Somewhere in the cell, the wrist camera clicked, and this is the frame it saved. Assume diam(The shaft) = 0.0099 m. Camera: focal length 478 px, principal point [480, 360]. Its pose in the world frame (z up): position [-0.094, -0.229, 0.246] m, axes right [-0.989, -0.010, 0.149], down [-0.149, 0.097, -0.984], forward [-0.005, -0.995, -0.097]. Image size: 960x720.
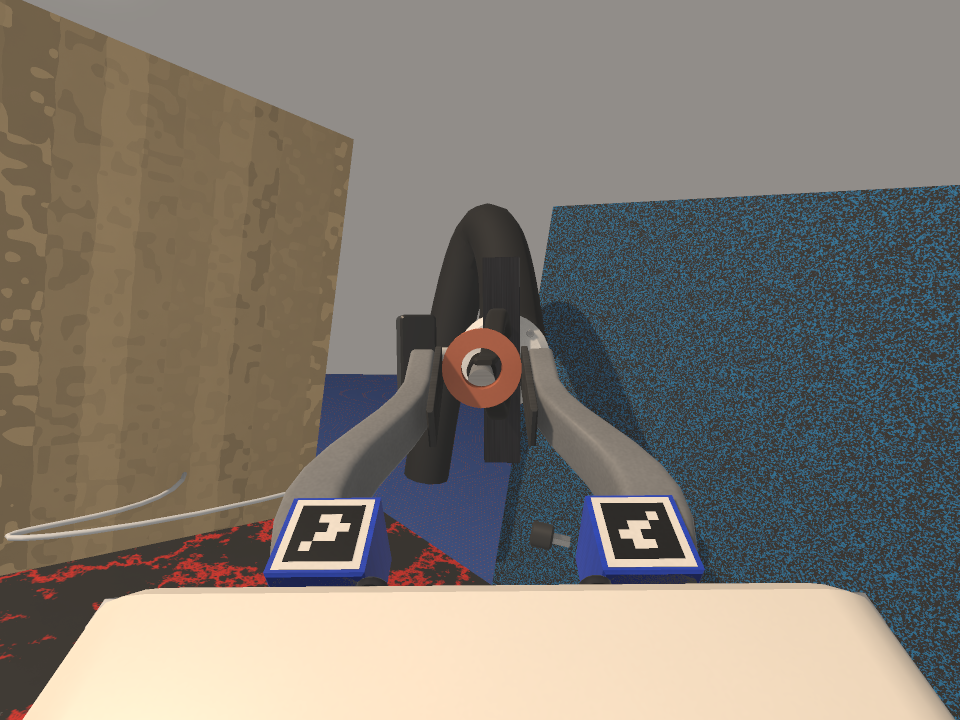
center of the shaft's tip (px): [481, 383]
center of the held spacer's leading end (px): [481, 366]
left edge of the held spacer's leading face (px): [443, 366]
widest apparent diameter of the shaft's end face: 28 px
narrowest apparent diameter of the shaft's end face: 28 px
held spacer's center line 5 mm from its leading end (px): [481, 368]
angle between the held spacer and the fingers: 27 deg
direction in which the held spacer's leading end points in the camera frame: [-0.01, -0.10, 0.99]

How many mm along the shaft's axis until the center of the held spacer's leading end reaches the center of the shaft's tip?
Unclear from nearly end-on: about 9 to 26 mm. A look from the side would settle it.
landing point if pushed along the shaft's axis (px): [481, 364]
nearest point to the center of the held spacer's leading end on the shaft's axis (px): [481, 387]

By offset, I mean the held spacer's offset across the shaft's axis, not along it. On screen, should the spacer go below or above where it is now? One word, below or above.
below

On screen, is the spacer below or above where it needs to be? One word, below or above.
above

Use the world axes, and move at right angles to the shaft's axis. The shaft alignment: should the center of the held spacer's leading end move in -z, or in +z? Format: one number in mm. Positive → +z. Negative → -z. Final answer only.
-6.6

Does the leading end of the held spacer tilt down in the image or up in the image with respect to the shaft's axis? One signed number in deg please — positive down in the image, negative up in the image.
-3

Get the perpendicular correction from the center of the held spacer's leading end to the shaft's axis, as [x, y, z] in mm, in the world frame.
[-0.9, 0.3, -6.6]

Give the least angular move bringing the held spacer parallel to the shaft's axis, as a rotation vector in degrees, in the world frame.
[2, 0, -1]

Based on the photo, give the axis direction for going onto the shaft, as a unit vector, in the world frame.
[0.00, -1.00, -0.04]

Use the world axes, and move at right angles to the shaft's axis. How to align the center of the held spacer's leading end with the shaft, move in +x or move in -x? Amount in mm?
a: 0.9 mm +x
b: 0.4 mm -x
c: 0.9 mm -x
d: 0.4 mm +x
c
